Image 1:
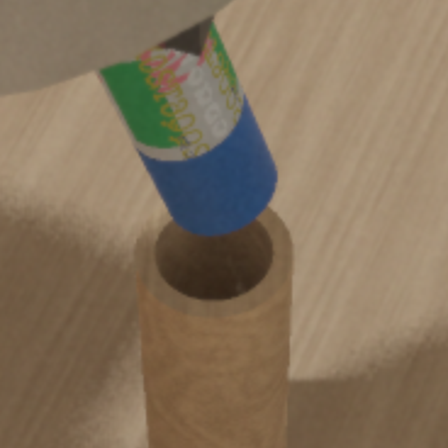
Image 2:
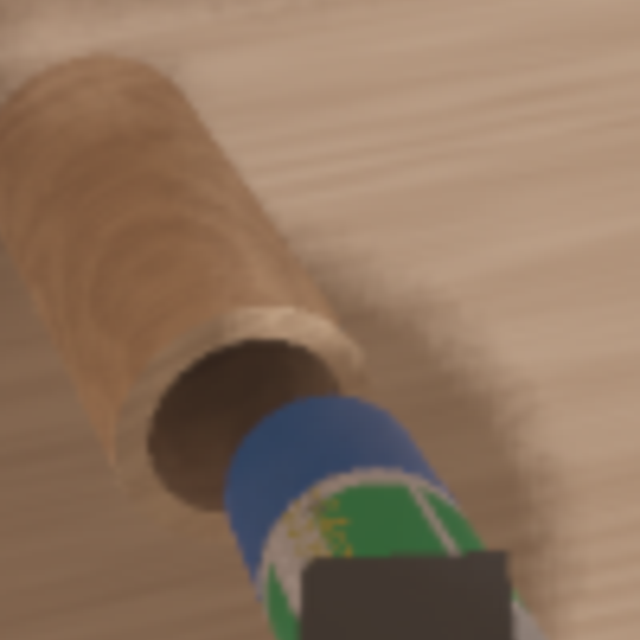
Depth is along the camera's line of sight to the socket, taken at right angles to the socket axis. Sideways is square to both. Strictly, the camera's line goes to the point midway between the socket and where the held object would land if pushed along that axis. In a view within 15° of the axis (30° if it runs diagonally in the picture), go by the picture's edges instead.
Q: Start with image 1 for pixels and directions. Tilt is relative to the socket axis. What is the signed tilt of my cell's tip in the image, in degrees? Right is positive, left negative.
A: 16°
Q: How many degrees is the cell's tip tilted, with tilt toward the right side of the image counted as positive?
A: 16°
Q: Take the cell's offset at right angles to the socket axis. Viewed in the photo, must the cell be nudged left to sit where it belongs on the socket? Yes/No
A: Yes
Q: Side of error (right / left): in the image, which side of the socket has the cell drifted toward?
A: Right
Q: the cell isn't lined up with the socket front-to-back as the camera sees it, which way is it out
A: back, away from the camera
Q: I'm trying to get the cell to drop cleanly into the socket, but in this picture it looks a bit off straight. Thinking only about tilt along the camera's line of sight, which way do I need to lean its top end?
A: Away from the camera
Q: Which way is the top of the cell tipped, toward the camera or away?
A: toward
